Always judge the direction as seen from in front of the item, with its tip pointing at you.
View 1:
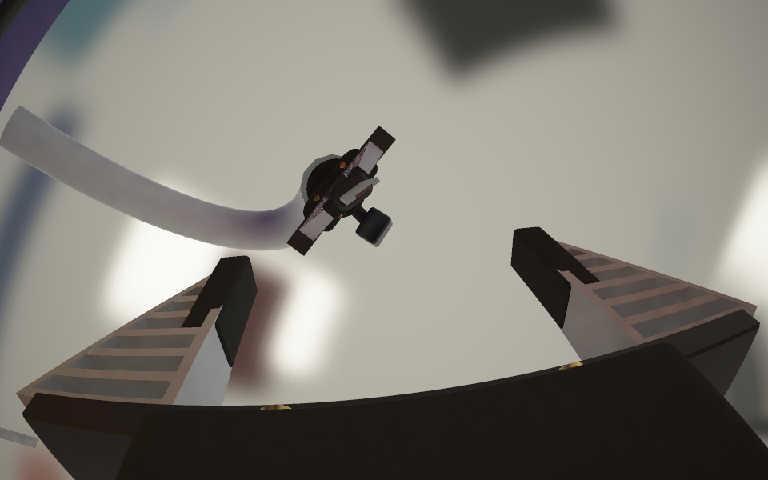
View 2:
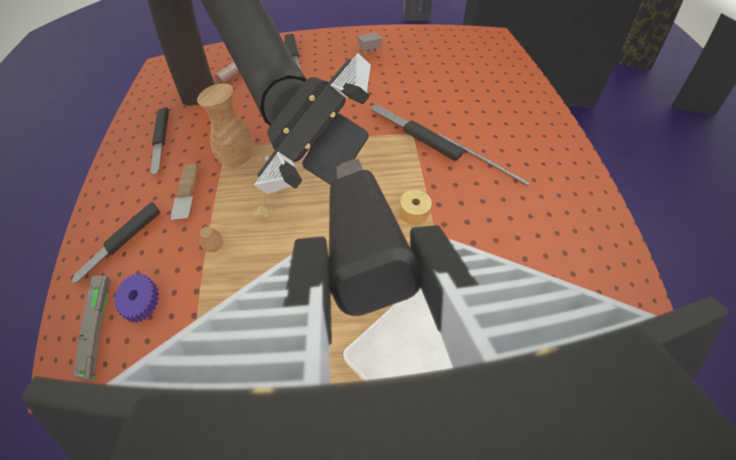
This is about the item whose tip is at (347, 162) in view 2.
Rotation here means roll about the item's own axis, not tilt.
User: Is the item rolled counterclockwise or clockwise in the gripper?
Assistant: Clockwise

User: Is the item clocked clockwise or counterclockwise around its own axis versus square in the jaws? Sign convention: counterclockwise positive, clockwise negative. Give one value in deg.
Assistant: -16
